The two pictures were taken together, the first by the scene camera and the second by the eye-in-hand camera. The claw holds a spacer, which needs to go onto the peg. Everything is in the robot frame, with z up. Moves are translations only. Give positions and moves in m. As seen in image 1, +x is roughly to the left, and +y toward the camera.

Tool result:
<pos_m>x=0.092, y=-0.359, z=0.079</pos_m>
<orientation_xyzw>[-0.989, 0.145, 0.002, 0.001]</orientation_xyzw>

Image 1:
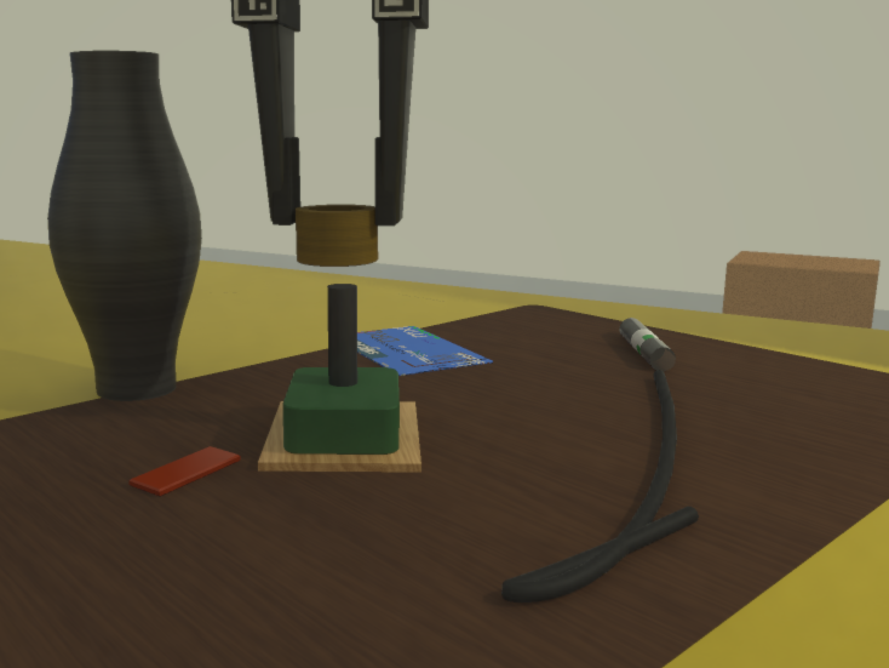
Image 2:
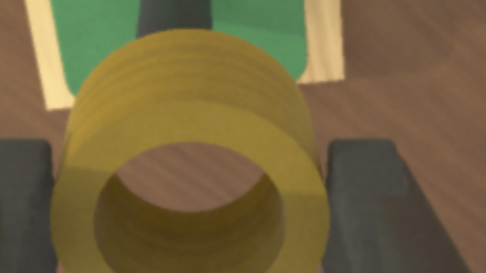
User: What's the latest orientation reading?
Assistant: [-0.989, 0.145, 0.002, 0.001]
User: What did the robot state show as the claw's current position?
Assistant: x=0.092, y=-0.359, z=0.079
